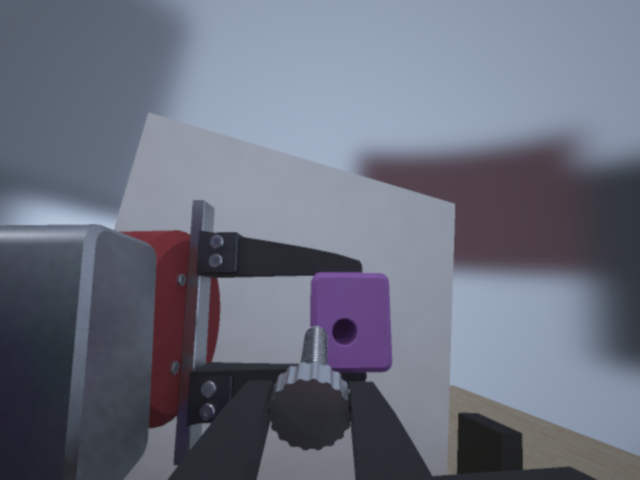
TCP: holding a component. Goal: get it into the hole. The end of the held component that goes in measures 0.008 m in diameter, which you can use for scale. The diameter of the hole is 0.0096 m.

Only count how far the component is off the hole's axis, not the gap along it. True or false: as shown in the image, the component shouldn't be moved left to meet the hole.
True

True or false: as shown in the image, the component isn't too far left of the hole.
False

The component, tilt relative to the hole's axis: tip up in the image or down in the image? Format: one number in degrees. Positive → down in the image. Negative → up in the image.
-23

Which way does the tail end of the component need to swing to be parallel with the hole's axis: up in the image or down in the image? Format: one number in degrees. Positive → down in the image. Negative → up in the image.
-23

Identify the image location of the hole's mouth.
(344, 332)

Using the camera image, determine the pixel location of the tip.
(316, 336)

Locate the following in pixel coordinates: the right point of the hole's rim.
(357, 332)

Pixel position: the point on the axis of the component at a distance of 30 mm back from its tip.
(310, 400)

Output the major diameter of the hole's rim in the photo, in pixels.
26 px

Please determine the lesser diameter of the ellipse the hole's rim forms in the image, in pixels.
25 px

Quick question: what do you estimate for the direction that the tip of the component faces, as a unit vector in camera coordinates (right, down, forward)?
[0.03, -0.20, 0.98]

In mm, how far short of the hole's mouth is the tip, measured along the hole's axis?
Hard to tell from nearly end-on: roughly 2 to 15 mm. A look from the side would help.

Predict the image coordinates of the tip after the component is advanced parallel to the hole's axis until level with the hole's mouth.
(314, 332)

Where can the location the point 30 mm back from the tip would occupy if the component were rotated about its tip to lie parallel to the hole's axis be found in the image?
(321, 351)
